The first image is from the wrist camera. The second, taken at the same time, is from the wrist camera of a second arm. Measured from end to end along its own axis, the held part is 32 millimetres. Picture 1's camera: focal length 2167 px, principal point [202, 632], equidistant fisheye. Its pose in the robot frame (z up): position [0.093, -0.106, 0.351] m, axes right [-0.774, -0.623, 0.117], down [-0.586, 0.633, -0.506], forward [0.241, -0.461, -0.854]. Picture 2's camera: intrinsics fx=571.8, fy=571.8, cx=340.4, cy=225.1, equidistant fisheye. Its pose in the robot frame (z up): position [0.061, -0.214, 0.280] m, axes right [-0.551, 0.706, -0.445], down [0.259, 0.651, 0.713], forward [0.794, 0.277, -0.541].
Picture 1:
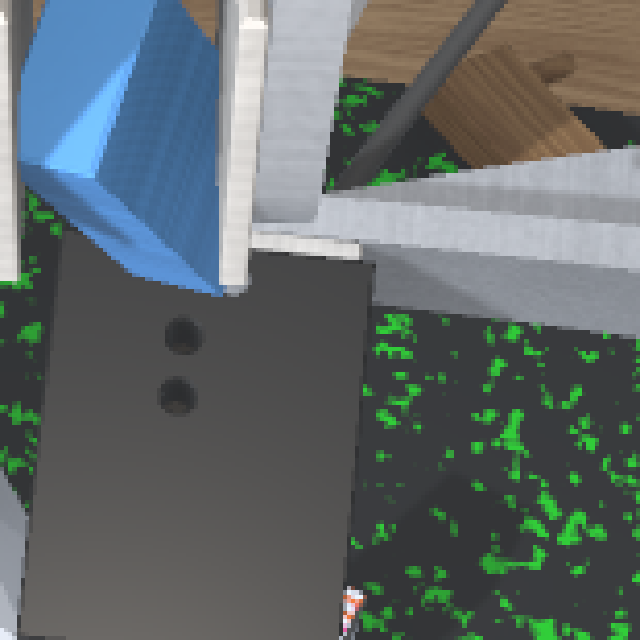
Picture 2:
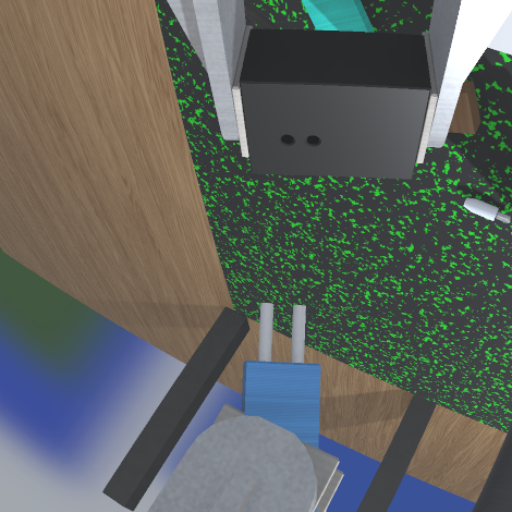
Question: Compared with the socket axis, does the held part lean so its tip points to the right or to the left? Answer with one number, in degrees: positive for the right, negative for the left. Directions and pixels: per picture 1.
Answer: 19.3
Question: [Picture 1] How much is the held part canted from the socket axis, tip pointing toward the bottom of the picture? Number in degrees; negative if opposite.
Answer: 1.8
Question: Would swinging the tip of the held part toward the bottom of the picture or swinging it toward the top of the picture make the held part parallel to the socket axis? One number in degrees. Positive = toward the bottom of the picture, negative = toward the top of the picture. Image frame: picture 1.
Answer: -1.8
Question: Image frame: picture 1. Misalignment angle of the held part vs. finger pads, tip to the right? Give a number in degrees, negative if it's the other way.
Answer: 19.4
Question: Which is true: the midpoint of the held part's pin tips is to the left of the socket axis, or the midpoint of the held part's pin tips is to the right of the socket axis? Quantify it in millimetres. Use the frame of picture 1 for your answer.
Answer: right, 3 mm
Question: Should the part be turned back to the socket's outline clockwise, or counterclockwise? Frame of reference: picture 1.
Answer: counterclockwise
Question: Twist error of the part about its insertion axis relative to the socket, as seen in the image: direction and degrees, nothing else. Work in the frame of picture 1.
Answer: clockwise 12.9°
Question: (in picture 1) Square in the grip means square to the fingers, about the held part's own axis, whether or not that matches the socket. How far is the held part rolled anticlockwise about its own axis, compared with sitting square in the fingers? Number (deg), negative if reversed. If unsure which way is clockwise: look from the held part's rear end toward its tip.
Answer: -18.4
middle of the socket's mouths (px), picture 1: [181, 365]
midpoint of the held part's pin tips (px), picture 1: [246, 244]
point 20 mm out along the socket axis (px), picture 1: [190, 306]
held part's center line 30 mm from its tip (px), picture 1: [90, 81]
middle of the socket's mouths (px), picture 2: [300, 140]
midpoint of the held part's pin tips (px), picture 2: [283, 304]
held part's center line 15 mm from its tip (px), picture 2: [279, 401]
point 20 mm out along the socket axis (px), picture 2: [293, 225]
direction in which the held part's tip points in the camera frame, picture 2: [0.03, -0.97, 0.25]
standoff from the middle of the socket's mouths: 37 mm
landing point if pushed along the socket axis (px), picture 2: [297, 130]
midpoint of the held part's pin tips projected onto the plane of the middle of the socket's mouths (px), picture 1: [218, 365]
